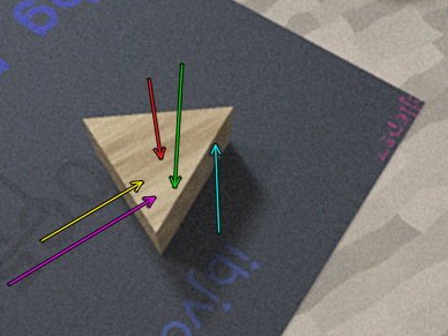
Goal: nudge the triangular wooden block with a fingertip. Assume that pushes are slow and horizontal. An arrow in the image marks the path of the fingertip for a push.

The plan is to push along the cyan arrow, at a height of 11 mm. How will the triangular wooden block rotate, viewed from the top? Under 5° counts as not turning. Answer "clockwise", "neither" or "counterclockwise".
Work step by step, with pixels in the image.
The push goes from (218, 232) to (215, 145).
In the image, it goes mostly up.
The center of mass is at (160, 166).
The push's line passes right of the center of mass.
Pushing up, right of the center of mass, turns it counterclockwise.
Answer: counterclockwise
